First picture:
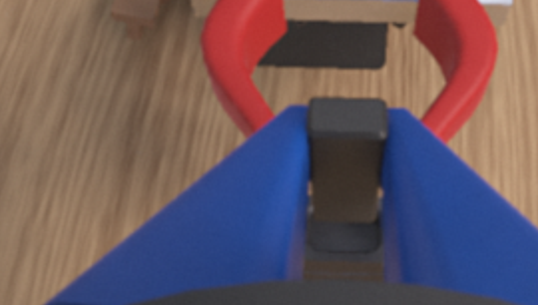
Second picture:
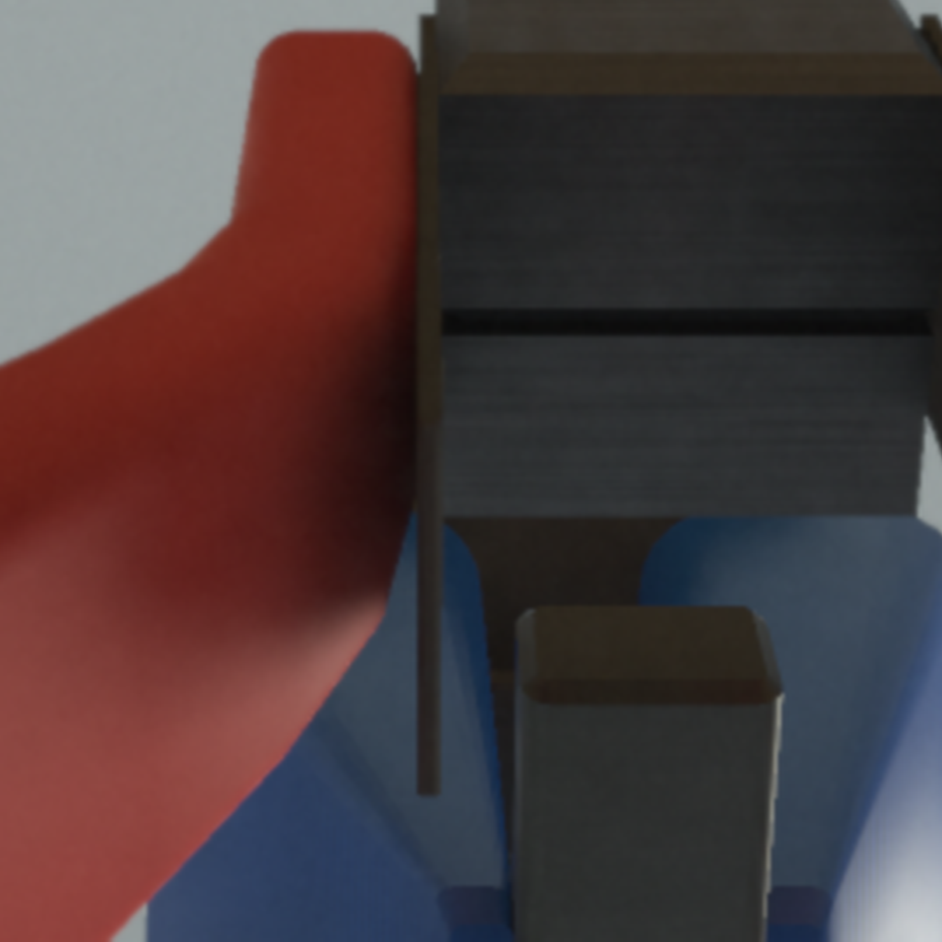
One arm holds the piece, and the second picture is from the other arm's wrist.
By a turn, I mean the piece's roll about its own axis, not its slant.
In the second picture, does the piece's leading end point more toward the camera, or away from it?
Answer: toward
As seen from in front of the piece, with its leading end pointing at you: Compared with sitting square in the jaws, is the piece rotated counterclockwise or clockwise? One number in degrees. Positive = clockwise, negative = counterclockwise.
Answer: 0
